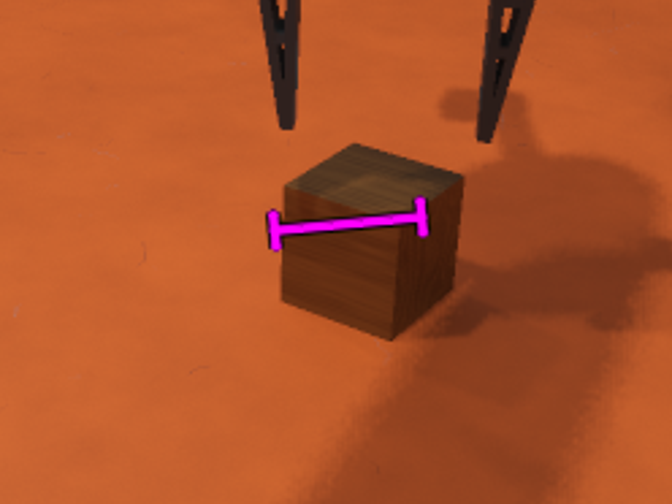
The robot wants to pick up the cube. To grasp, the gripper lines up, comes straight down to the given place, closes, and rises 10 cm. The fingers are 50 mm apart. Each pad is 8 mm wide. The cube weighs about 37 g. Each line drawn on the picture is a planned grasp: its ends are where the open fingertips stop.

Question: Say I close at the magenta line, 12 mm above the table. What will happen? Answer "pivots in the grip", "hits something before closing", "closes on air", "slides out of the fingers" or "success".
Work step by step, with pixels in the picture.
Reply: Open fingertips: [274, 230] and [421, 216]
Way in: clear.
The fingers overlap it by 28 mm from their tips.
They meet a corner or a slope.
That's too steep for friction to hold.
Answer: slides out of the fingers
